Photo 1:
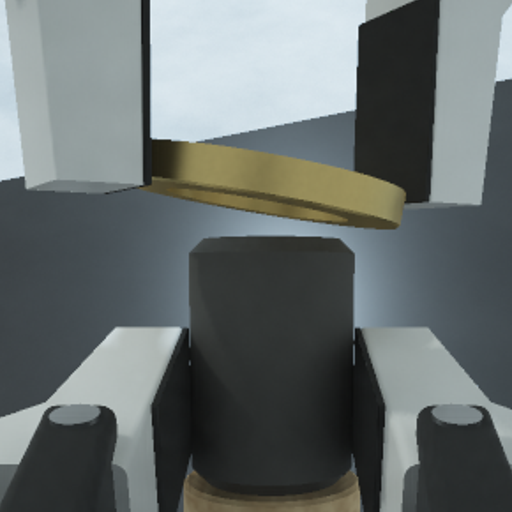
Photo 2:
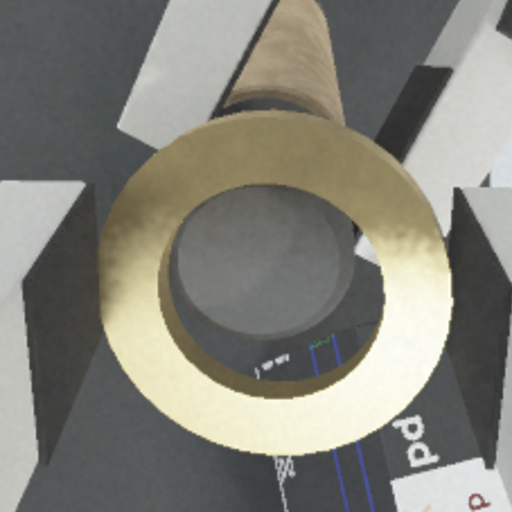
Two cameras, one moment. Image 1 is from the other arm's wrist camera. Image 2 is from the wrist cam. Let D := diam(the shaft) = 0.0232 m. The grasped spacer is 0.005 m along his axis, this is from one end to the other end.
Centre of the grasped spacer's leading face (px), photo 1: (257, 205)
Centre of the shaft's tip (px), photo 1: (271, 239)
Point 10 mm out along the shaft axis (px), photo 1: (271, 165)
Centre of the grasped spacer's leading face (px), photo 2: (276, 281)
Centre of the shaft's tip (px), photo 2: (258, 263)
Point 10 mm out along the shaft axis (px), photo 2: (255, 301)
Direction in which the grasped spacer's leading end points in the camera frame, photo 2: [0.12, -0.30, 0.94]
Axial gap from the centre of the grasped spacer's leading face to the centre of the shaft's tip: 4.5 mm
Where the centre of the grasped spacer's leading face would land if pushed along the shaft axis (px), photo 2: (276, 264)
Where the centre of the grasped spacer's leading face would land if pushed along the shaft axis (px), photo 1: (257, 239)

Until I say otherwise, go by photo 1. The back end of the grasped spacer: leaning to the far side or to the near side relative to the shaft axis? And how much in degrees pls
Near side, 1.4°

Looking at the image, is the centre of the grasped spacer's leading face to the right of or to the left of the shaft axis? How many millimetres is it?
Left, 1.9 mm

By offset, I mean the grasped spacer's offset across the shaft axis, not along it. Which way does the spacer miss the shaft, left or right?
left

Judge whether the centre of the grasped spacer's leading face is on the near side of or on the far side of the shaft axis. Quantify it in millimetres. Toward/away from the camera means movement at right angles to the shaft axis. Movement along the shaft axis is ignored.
Near side, 0.8 mm

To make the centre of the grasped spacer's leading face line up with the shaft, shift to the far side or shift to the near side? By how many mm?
Far side, 0.8 mm

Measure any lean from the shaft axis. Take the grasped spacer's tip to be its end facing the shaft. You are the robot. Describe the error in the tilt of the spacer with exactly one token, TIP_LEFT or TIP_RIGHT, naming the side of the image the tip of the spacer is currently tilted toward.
TIP_LEFT

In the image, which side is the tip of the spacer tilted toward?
Left
